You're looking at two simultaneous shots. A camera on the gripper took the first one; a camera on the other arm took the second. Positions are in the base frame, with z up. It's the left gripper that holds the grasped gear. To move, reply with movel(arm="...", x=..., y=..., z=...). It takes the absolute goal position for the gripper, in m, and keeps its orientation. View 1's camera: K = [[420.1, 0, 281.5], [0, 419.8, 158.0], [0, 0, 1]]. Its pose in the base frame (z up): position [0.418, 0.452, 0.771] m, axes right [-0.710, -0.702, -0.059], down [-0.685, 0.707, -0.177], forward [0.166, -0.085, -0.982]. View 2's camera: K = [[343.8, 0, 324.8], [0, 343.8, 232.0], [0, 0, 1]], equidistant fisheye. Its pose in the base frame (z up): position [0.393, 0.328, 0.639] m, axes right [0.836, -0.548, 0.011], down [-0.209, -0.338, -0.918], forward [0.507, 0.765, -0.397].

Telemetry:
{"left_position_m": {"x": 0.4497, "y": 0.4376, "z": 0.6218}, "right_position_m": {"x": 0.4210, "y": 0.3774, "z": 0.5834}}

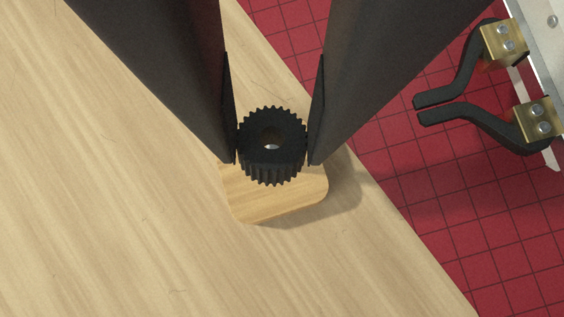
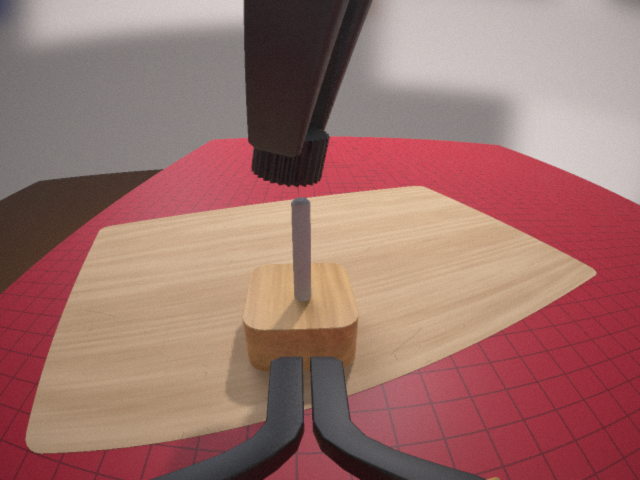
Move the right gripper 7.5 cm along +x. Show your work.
Now at {"x": 0.4210, "y": 0.3774, "z": 0.5834}
Move by {"x": 0.0750, "y": 0.0000, "z": 0.0000}
x: 0.4210 + 0.0750 = 0.4960
y: 0.3774 + 0.0000 = 0.3774
z: 0.5834 + 0.0000 = 0.5834
So: movel(arm="right", x=0.4960, y=0.3774, z=0.5834)
